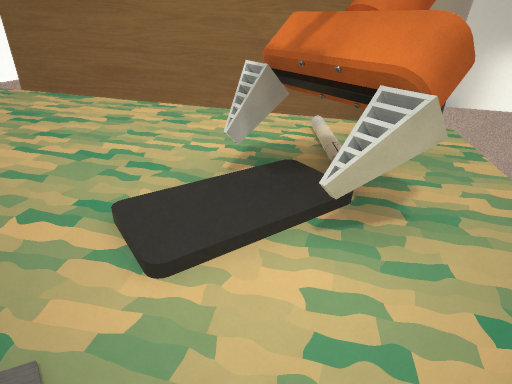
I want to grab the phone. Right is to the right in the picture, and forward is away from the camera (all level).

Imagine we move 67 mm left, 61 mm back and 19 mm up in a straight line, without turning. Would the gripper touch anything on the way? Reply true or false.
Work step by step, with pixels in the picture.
Path of the gripper's tip: (270, 160) to (141, 164)
Height above the table: 32 mm to 51 mm
Nothing is in the way.
Answer: false
